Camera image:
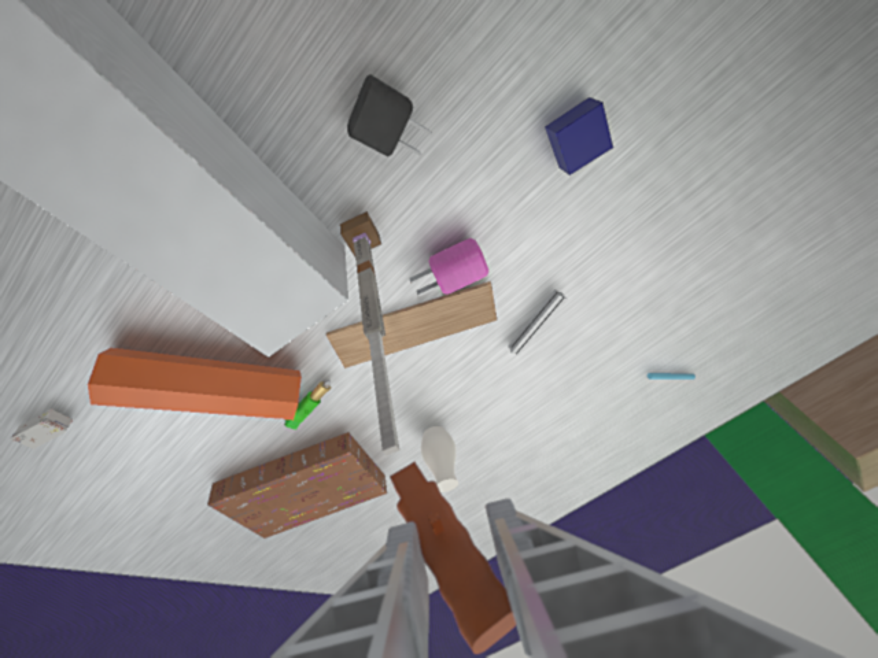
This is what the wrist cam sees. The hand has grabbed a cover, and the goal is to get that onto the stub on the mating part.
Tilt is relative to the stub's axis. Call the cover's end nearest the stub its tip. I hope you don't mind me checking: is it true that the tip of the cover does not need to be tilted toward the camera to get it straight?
No
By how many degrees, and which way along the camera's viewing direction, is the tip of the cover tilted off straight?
12° away from the camera
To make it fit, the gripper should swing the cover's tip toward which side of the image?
Right
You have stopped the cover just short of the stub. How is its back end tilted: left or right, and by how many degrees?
Right, 16°
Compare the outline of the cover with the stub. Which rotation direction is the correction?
Counterclockwise
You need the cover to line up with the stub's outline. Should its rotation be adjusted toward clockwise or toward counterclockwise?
It should be adjusted toward counterclockwise.
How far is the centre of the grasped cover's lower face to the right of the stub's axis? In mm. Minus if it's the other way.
3
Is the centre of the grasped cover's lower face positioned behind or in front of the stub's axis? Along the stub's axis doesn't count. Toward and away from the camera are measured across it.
in front
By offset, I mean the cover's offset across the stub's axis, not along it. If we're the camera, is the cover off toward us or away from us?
toward us
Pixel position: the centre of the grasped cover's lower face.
(404,475)
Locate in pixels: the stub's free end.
(391,450)
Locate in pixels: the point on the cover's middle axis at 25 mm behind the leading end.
(441,538)
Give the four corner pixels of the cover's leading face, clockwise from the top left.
(388,475), (414,460), (420,475), (395,490)
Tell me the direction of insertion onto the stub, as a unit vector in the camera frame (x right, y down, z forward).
[-0.21, -0.63, 0.75]
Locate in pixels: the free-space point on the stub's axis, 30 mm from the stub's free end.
(403,539)
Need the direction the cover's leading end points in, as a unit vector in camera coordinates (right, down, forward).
[-0.47, -0.39, 0.79]
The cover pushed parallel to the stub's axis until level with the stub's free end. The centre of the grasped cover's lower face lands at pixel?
(399,444)
